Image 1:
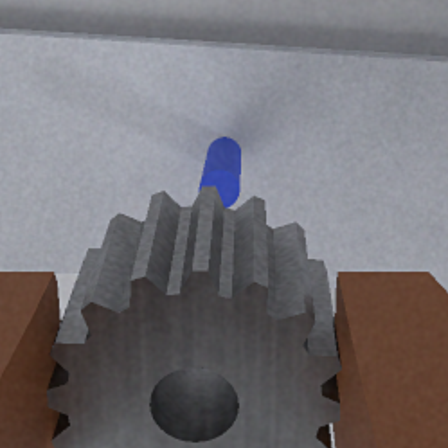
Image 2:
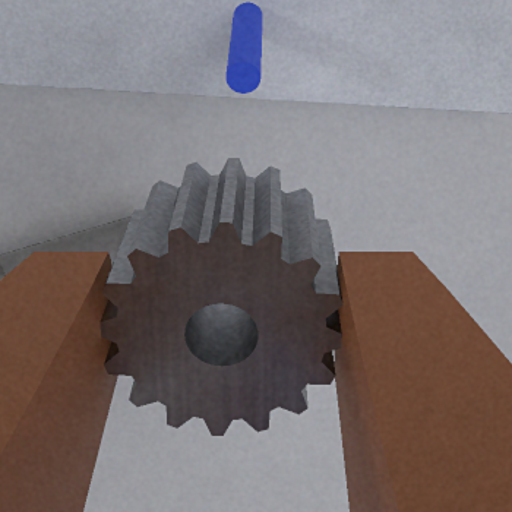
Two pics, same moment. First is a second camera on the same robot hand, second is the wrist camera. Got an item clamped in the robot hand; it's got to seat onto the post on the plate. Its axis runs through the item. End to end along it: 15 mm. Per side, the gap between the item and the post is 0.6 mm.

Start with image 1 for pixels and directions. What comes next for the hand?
Tilt the item's rear end 11° up in the image, pivoting on its leading end. Then guide it straight on.
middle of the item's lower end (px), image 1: [204, 302]
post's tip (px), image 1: [219, 189]
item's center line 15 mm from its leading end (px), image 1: [194, 405]
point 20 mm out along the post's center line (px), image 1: [214, 228]
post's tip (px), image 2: [243, 77]
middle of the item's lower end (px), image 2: [229, 254]
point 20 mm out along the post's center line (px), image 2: [238, 142]
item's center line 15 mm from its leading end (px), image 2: [221, 335]
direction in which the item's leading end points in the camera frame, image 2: [0.00, -0.35, 0.94]
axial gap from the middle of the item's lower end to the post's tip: 44.2 mm
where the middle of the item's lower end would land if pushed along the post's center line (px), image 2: [243, 76]
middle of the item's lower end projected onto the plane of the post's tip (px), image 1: [219, 191]
